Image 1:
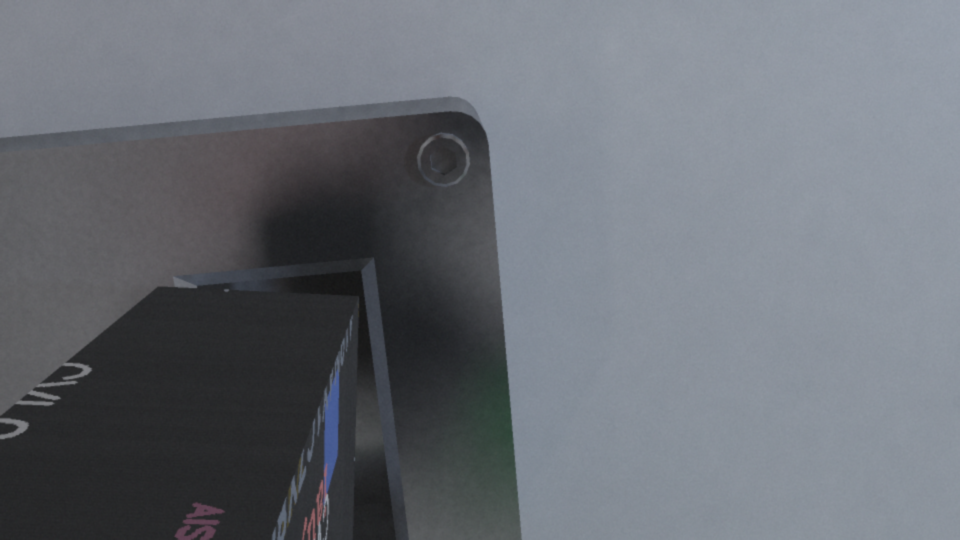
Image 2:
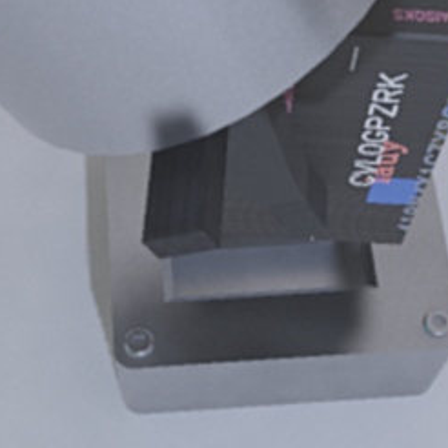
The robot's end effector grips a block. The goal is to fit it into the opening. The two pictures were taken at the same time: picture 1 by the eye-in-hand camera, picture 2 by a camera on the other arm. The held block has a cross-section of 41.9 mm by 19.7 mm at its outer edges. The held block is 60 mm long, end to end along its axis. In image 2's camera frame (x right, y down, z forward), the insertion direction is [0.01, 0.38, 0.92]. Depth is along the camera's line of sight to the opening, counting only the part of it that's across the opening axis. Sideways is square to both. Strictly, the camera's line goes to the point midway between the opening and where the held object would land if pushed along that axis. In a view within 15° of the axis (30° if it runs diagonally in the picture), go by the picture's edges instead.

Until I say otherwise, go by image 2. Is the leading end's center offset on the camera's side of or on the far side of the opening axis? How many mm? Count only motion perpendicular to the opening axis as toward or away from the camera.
Far side, 1.4 mm
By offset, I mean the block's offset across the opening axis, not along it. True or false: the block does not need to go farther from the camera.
True
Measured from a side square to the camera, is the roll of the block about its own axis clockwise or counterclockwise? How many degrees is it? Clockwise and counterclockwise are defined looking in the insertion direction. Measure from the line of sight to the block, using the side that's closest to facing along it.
Counterclockwise, 7°
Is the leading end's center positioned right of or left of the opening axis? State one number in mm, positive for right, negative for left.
4.9
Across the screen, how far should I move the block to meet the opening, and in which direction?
4.9 mm to the left
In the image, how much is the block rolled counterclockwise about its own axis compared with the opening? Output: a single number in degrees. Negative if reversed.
-9
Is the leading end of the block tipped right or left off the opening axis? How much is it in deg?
0°
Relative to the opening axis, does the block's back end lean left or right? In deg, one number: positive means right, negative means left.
0
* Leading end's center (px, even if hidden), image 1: [261, 479]
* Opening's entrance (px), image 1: [300, 440]
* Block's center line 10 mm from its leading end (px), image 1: [238, 531]
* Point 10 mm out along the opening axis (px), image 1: [286, 479]
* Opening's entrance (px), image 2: [266, 245]
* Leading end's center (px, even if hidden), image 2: [297, 197]
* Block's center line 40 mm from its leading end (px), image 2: [322, 69]
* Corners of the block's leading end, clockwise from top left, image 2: [201, 153], [397, 165], [398, 244], [195, 230]
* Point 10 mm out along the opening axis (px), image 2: [269, 222]
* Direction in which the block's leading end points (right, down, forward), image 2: [0.01, 0.38, 0.92]
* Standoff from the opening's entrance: 19.2 mm
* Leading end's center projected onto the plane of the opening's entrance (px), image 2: [289, 243]
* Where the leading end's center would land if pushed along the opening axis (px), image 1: [294, 404]
